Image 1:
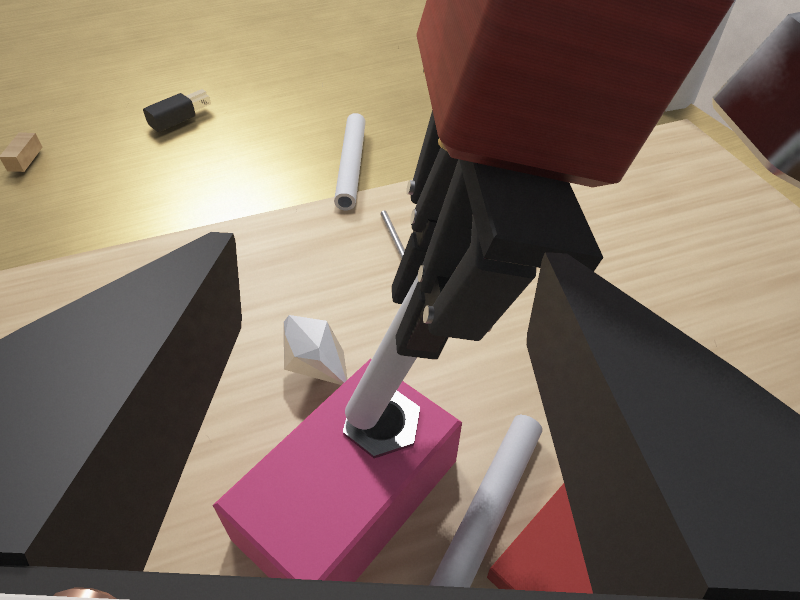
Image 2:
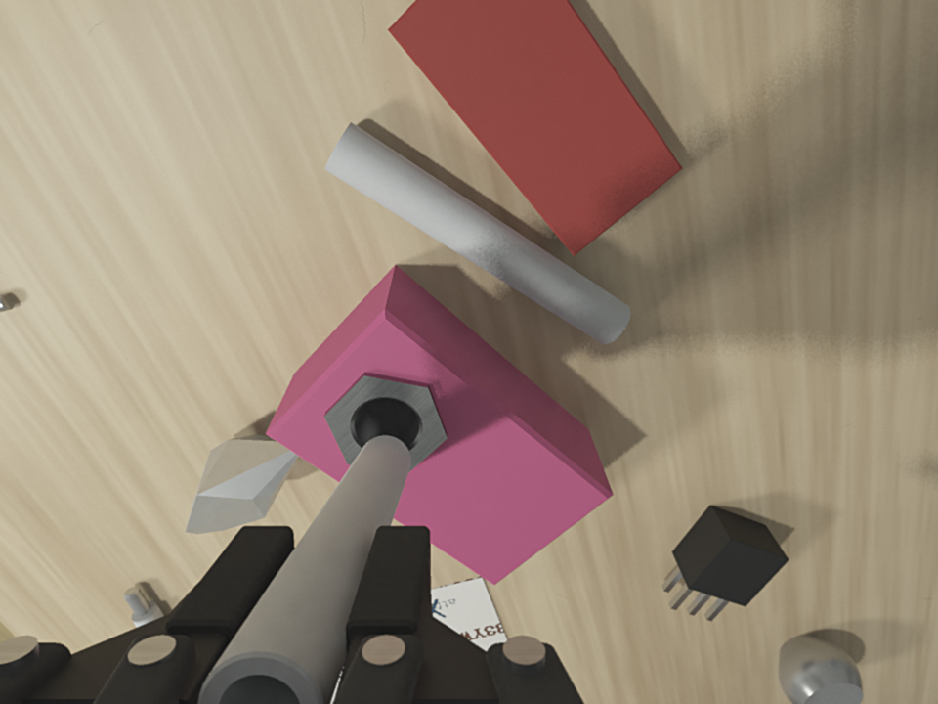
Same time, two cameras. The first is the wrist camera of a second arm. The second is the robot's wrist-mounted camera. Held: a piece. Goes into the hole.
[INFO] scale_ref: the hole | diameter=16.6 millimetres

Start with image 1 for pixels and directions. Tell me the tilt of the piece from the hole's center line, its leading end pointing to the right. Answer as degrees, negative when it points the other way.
-21

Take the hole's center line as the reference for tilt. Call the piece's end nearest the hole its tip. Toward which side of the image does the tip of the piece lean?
Left

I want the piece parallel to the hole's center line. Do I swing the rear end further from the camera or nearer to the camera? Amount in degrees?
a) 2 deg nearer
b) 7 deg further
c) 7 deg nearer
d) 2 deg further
a
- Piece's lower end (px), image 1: (361, 414)
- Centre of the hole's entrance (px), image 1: (382, 419)
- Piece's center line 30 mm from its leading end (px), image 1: (388, 367)
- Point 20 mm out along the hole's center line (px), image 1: (381, 389)
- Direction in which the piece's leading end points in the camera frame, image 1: [-0.36, 0.67, 0.65]
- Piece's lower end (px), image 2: (385, 460)
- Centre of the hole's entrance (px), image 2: (386, 427)
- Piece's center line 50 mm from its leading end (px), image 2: (342, 546)
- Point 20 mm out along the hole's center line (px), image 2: (378, 478)
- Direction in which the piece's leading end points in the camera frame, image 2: [0.00, -0.11, 0.99]
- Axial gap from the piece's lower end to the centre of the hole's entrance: 3.5 mm
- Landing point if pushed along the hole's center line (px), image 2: (386, 452)
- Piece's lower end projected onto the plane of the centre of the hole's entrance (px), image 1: (361, 419)
